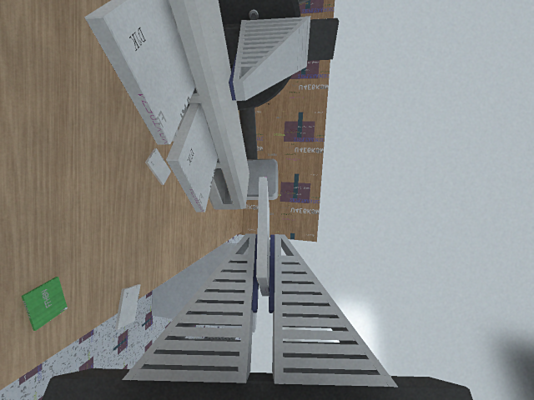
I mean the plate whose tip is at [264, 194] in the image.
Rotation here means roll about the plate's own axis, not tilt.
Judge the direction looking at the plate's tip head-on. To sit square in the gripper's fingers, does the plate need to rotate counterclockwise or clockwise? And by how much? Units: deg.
counterclockwise, 4°
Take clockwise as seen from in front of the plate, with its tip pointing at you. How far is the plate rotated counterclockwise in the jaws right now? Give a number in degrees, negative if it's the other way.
-4
